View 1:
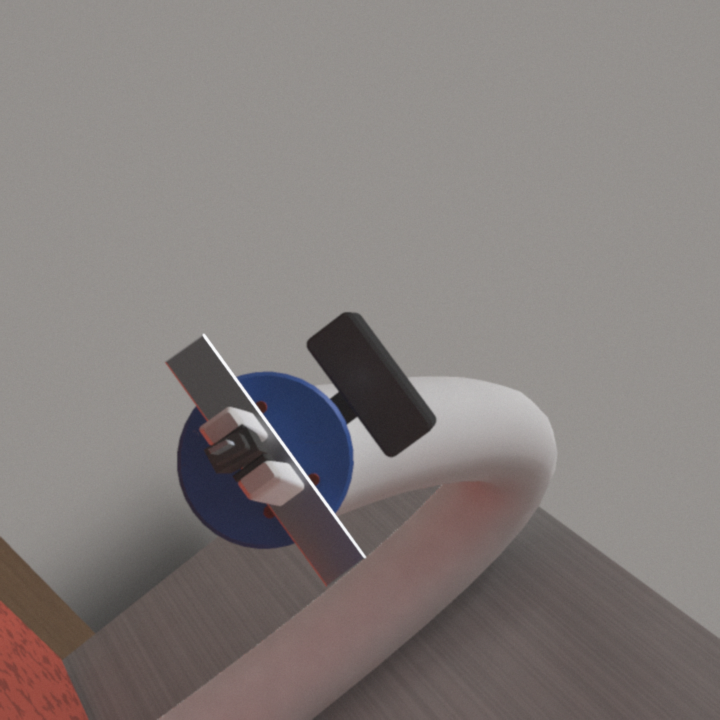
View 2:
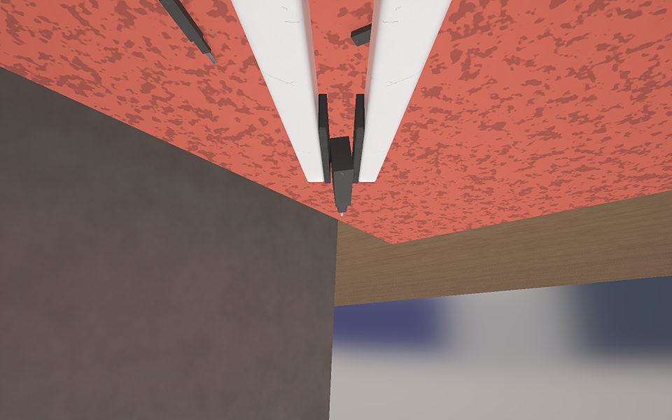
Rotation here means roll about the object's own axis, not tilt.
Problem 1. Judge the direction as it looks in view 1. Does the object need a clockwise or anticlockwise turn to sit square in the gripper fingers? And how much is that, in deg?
anticlockwise, 7°
